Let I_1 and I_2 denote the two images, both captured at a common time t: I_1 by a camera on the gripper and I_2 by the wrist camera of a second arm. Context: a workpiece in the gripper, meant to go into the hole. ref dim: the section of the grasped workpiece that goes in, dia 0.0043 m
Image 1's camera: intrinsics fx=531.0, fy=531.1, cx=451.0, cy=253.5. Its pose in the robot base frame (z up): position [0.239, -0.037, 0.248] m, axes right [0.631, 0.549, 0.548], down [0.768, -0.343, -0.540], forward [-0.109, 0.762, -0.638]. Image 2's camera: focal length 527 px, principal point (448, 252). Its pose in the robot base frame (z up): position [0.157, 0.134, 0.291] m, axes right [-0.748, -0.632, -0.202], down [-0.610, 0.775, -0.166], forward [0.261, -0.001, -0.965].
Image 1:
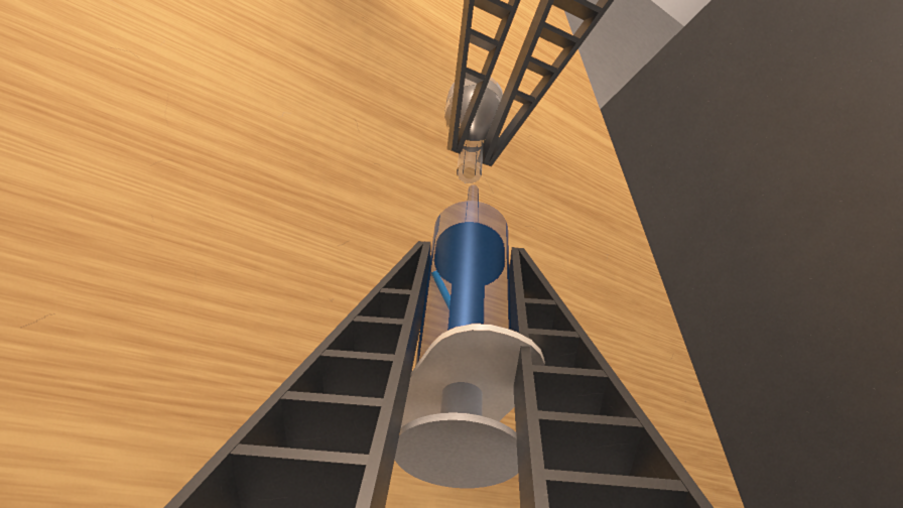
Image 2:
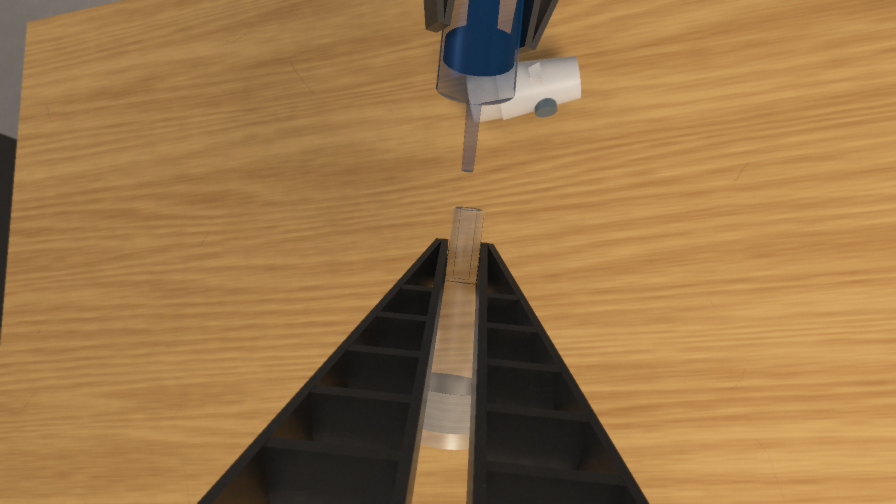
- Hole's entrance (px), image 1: (469, 173)
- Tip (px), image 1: (473, 189)
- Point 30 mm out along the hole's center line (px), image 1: (464, 222)
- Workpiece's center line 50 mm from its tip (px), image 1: (467, 292)
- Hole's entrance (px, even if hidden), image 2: (469, 208)
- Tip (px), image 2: (467, 171)
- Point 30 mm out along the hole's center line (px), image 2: (481, 105)
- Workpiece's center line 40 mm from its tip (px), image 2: (480, 34)
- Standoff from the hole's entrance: 10.6 mm
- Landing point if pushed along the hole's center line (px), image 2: (463, 207)
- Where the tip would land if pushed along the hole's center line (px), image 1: (474, 173)
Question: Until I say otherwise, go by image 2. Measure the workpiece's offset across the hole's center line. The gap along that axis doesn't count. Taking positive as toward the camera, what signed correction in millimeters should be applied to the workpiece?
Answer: -0.9 mm
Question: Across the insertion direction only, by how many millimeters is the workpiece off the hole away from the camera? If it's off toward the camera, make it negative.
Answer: -0.9 mm
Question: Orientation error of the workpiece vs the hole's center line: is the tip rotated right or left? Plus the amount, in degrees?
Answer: Right, 1 deg
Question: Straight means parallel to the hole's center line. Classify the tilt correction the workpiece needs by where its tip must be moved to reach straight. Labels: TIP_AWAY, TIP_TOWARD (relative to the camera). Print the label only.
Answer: TIP_AWAY
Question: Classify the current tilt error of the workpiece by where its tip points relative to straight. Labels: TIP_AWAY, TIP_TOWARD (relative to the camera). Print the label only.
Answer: TIP_TOWARD
